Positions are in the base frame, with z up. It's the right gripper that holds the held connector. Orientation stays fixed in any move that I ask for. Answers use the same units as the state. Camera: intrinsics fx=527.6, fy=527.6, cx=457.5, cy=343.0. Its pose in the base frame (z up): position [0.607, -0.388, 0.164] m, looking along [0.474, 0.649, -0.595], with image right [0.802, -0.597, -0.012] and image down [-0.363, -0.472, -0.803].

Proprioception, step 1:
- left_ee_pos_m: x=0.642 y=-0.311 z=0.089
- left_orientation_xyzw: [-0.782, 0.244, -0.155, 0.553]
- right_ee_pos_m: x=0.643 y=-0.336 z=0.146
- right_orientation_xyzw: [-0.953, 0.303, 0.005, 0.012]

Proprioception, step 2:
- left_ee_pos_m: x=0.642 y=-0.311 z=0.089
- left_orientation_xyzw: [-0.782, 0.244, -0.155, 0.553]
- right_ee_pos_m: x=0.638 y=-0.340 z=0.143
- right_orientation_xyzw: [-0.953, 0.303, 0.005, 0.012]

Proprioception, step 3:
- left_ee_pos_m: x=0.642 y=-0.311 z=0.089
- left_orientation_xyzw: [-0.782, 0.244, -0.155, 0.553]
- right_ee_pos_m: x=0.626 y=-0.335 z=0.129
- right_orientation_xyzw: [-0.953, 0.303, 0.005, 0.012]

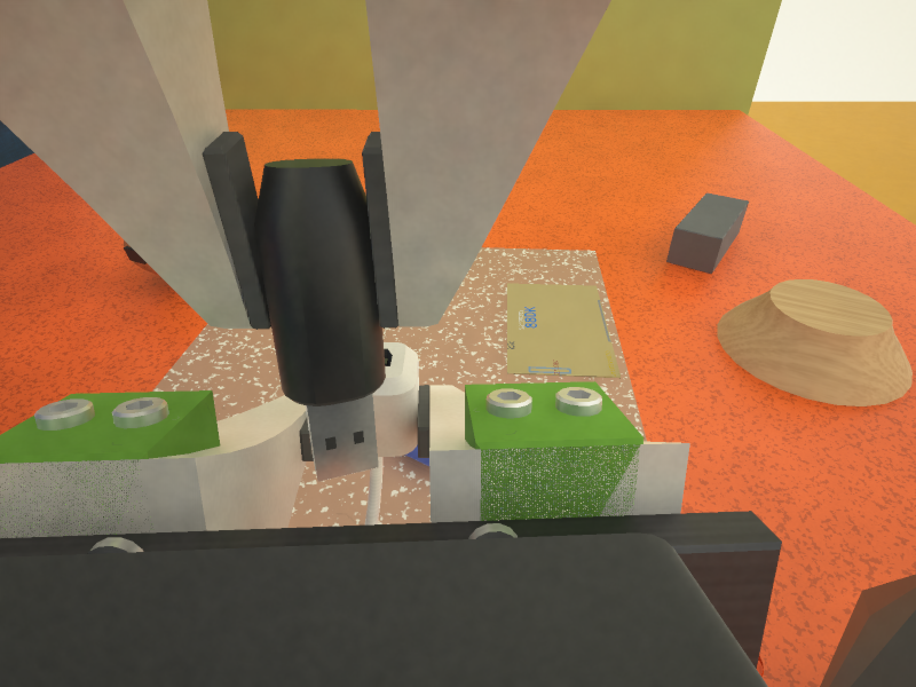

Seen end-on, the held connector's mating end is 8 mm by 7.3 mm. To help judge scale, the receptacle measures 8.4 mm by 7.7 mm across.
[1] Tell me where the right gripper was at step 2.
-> x=0.638 y=-0.340 z=0.143
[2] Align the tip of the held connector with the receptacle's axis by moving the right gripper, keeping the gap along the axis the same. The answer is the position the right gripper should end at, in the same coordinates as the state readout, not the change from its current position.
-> x=0.644 y=-0.308 z=0.123
